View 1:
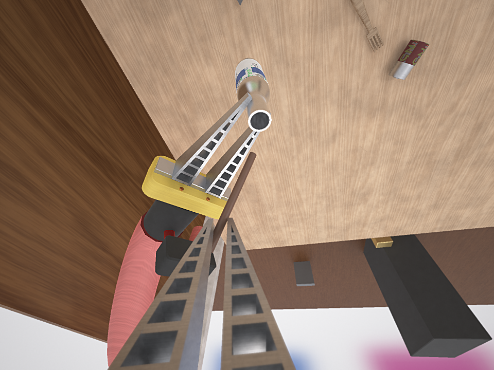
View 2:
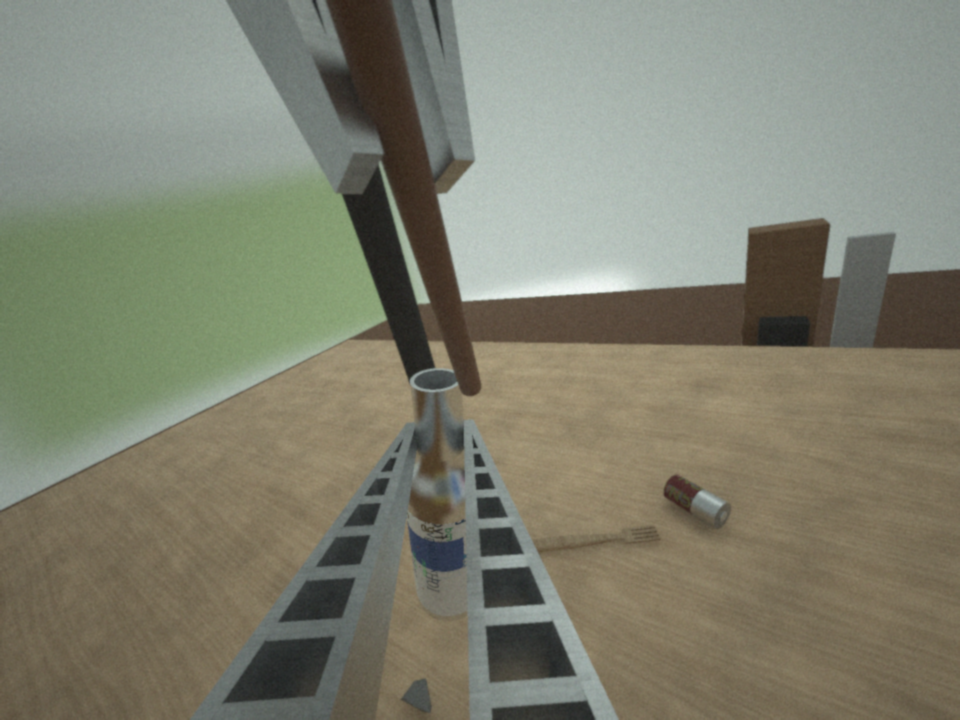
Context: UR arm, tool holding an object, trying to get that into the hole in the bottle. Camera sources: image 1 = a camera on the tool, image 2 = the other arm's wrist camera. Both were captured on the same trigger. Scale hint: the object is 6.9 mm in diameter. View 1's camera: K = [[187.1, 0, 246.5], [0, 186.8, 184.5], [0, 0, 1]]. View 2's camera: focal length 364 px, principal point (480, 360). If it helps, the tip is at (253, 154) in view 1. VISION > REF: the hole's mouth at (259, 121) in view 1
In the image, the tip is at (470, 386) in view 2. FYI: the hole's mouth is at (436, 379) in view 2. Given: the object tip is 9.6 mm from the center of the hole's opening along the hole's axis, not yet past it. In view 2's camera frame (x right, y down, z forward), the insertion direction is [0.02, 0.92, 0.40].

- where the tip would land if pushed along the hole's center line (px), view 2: (471, 413)
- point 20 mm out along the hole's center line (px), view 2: (432, 329)

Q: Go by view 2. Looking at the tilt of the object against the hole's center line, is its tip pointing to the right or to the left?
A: right

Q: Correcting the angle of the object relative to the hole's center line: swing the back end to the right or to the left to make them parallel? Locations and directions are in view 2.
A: right

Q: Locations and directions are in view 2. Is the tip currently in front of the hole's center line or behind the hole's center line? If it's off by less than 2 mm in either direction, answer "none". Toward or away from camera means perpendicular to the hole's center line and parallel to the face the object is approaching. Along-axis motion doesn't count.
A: in front

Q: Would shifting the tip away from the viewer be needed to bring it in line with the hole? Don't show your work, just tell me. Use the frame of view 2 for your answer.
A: yes
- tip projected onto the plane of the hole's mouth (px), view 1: (252, 147)

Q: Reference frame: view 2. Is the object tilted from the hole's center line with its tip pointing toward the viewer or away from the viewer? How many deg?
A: 33° away

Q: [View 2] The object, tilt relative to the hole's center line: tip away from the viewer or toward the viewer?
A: away
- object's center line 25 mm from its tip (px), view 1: (242, 177)
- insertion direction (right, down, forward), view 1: [-0.08, -0.74, 0.67]
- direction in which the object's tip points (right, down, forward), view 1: [0.38, -0.87, 0.32]

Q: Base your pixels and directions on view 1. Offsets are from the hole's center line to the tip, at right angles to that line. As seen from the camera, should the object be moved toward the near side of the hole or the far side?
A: near

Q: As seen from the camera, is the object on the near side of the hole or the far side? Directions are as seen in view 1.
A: far
